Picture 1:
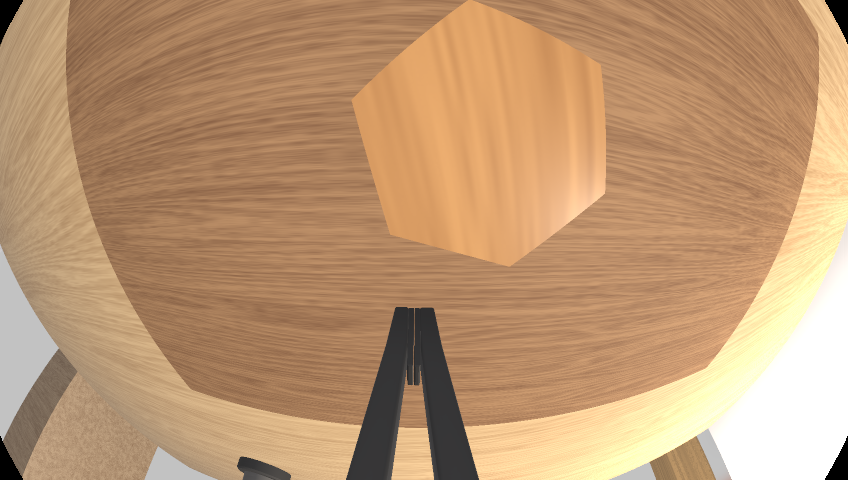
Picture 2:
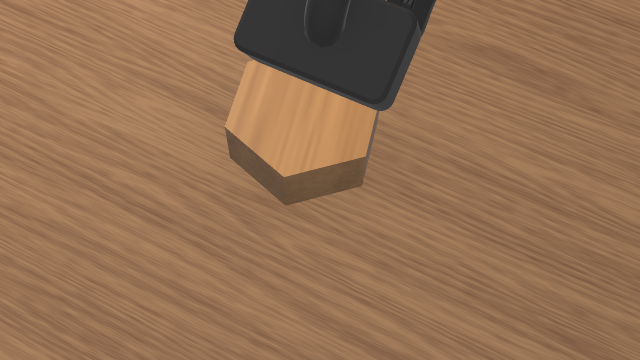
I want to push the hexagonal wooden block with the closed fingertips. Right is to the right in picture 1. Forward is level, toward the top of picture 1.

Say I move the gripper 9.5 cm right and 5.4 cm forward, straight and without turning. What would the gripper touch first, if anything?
Nothing

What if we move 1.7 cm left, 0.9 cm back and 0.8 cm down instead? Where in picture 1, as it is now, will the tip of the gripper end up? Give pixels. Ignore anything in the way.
[377, 319]
